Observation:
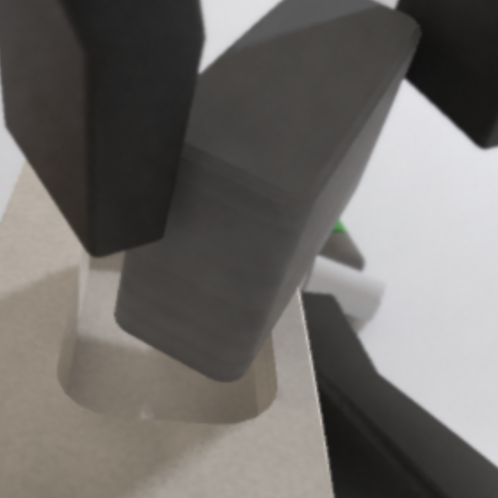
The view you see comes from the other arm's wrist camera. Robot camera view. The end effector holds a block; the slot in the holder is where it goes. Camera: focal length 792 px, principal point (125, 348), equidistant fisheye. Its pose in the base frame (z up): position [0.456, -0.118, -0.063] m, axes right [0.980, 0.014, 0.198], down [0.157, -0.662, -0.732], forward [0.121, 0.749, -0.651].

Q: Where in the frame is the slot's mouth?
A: (171, 276)
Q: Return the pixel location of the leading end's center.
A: (250, 243)
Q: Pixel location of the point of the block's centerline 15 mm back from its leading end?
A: (285, 140)
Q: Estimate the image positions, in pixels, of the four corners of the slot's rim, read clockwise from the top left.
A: (96, 176), (252, 189), (282, 429), (48, 410)
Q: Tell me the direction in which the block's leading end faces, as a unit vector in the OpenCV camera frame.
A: [-0.12, 0.59, 0.80]
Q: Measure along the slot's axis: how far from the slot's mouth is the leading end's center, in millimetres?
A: 5.6 mm
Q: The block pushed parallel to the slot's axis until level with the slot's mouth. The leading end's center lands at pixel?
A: (243, 284)
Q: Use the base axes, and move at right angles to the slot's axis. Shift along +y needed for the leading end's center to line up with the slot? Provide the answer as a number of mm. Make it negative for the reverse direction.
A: 0.7
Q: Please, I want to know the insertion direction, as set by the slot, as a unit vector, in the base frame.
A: [0.15, -0.03, -0.99]
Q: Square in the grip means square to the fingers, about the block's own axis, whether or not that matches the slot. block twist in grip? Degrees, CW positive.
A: -31°
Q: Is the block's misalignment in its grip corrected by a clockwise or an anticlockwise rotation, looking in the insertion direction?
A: Clockwise
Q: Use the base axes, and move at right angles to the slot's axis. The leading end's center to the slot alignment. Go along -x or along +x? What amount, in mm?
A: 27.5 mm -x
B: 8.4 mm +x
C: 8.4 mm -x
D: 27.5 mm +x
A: C
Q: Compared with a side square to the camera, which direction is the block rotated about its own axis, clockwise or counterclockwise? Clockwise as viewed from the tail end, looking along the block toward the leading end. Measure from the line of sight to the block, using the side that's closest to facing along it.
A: clockwise
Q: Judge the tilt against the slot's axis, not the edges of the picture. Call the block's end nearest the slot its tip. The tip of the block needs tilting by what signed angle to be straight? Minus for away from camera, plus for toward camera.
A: +13°
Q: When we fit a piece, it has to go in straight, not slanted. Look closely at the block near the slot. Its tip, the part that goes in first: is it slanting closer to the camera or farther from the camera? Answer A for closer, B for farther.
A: B
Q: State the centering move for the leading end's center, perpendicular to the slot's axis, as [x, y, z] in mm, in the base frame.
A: [-8.4, 0.7, -1.3]
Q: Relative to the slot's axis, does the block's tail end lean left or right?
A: right
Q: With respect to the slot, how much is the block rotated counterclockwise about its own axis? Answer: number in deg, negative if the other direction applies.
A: -26
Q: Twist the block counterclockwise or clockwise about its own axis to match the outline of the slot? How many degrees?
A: 26 deg counterclockwise
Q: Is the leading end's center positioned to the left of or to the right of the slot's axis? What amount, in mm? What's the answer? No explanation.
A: 8.5 mm right
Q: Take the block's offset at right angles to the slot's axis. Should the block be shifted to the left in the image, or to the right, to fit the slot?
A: It should be shifted to the left.
